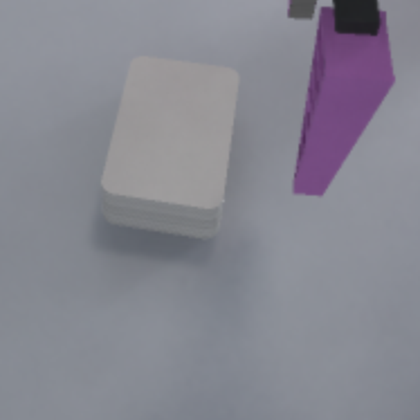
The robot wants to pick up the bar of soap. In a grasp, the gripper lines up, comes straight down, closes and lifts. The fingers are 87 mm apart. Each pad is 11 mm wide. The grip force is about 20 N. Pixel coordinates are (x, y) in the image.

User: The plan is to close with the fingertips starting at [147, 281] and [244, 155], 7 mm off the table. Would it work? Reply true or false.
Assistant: false
